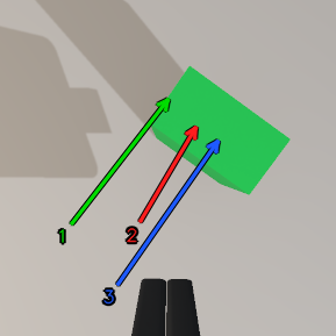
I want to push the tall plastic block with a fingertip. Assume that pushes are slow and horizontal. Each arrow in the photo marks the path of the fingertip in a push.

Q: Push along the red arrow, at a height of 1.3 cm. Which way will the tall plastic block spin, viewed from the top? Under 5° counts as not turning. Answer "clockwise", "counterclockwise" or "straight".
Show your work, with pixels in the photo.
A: The push goes from [140, 221] to [195, 128].
In the photo, it goes mostly up.
The center of mass is at [208, 138]. Projected to the push's height, it's at [203, 141].
The push's line passes left of the center of mass.
Pushing up, left of the center of mass, turns it clockwise.
Answer: clockwise
